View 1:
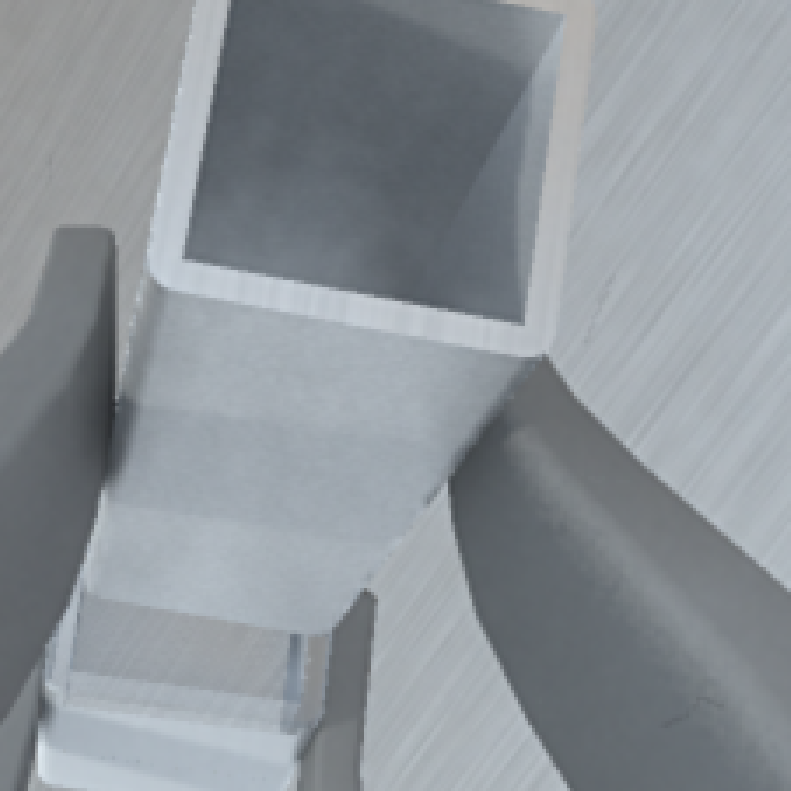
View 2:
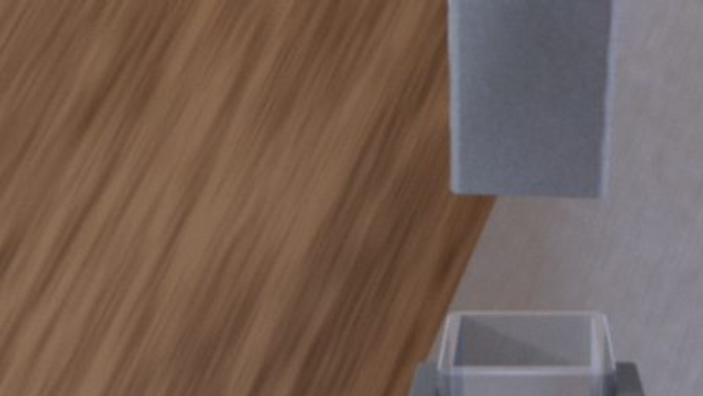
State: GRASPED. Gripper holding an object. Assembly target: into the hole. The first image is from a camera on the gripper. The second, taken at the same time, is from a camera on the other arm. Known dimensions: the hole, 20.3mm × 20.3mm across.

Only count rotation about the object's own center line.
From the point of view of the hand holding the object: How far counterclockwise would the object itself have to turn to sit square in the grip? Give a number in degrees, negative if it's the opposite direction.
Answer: 8
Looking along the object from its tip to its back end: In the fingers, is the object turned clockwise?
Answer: No
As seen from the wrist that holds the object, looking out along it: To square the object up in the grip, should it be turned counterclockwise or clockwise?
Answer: Counterclockwise
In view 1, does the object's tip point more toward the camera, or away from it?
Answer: Away
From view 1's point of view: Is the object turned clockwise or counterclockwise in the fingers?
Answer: Clockwise
